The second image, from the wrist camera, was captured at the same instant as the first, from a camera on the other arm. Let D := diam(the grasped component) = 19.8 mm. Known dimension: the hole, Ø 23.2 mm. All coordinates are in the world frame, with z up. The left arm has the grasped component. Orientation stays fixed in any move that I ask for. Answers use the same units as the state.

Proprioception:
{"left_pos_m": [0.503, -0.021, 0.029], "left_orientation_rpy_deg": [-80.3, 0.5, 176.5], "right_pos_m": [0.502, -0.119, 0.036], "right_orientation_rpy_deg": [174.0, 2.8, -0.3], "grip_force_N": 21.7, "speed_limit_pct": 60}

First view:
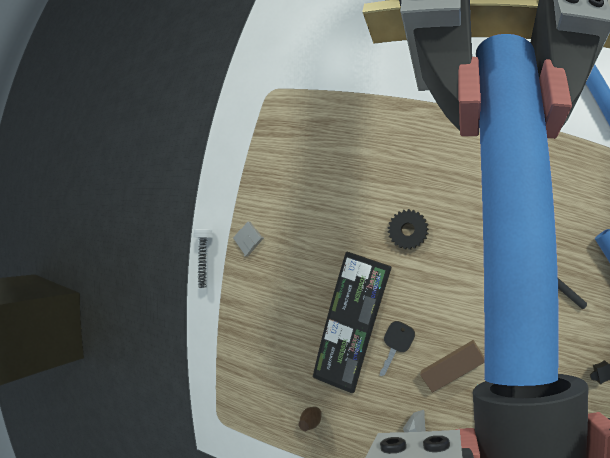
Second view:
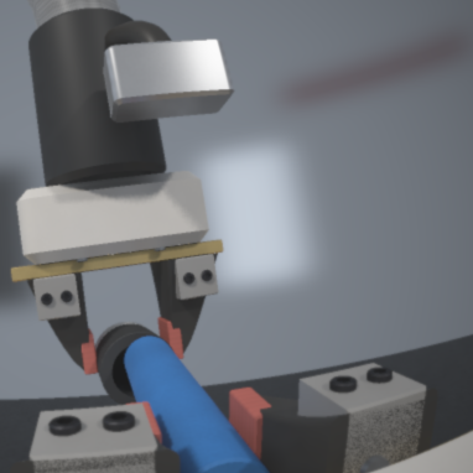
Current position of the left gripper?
[0.503, -0.021, 0.029]
